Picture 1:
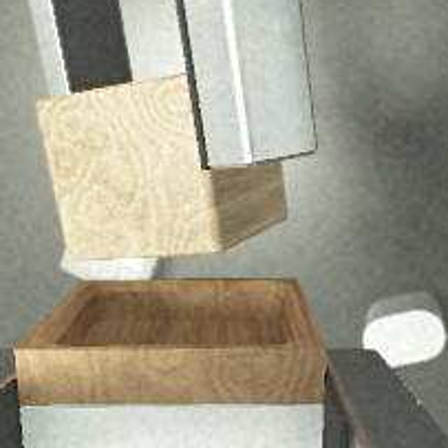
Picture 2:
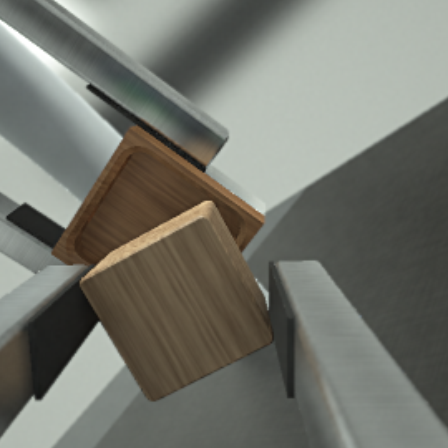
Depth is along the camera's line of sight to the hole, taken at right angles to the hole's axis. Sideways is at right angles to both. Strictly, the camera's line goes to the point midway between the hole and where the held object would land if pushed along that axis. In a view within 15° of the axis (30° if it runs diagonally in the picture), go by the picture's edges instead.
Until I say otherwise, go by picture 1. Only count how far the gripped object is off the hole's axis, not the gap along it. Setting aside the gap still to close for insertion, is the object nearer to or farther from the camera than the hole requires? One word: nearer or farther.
farther

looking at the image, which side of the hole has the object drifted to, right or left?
right

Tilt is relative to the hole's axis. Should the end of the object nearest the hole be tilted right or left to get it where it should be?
left

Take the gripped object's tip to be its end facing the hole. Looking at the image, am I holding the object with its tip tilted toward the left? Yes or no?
No

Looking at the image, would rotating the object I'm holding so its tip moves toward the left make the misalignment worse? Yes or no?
No
